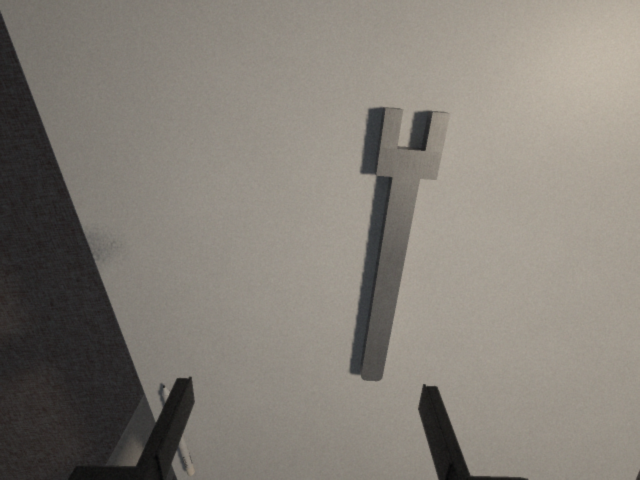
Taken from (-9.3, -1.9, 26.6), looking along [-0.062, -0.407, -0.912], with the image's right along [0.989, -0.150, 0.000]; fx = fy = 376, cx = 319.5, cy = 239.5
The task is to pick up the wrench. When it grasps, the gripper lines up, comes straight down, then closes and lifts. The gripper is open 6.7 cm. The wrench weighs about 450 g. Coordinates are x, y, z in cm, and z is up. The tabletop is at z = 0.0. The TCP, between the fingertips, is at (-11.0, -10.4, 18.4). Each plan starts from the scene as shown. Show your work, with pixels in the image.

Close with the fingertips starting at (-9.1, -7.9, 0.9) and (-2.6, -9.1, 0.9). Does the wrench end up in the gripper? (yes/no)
Open fingertips: (335, 164) and (432, 168)
Their height above the table: 0.9 cm
Way in: a finger hits the wrench at (434, 162).
Answer: no

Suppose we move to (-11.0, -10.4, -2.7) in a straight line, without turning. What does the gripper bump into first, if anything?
Path of the gripper's tip: (307, 392) to (315, 188)
Height above the table: 18.4 cm to -2.7 cm
After 18.4 cm, a finger hits the table at (361, 194).
Answer: The table

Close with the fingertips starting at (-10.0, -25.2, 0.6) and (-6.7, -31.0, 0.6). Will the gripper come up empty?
Open fingertips: (351, 358) and (394, 401)
Their height above the table: 0.6 cm
Way in: clear.
The fingers overlap it by 0.5 cm from their tips.
They only catch its edge, so the first finger pushes it aside.
Answer: Yes.

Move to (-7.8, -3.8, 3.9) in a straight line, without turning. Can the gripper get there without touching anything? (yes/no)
Path of the gripper's tip: (307, 392) to (350, 103)
Height above the table: 18.4 cm to 3.9 cm
Nothing is in the way.
Answer: yes

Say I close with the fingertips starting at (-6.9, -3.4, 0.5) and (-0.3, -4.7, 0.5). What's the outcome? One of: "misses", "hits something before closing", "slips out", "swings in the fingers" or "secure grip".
Open fingertips: (360, 90) and (463, 94)
Their height above the table: 0.5 cm
Way in: clear.
Between the pads: nothing. They close 0.5 cm to the side of it.
Answer: misses

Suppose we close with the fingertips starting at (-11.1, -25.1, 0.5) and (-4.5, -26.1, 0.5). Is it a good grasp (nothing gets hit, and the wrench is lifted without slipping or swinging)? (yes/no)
Open fingertips: (338, 356) and (414, 356)
Their height above the table: 0.5 cm
Way in: clear.
The fingers overlap it by 0.7 cm from their tips.
Width at the pads: 1.9 cm
Once gripped, the pads press on it head-on.
Weight: about 450 g
Center of mass: (391, 252), 10.4 cm horizontally from the middle of where it's gripped
That's more twist than the pads can resist.
Answer: no

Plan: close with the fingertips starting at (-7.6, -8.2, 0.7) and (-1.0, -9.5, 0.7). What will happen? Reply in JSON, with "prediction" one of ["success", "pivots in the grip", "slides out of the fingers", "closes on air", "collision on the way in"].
Open fingertips: (358, 165) and (454, 169)
Their height above the table: 0.7 cm
Way in: clear.
The fingers overlap it by 0.4 cm from their tips.
Width at the pads: 4.2 cm
Once gripped, the pads press on it head-on.
Weight: about 450 g
Center of mass: (391, 252), 6.6 cm horizontally from the middle of where it's gripped
That's more twist than the pads can resist.
Answer: {"prediction": "pivots in the grip"}

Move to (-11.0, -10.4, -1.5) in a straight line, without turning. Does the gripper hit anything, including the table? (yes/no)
Path of the gripper's tip: (307, 392) to (315, 192)
Height above the table: 18.4 cm to -1.5 cm
After 18.4 cm, a finger hits the table at (361, 194).
Answer: yes
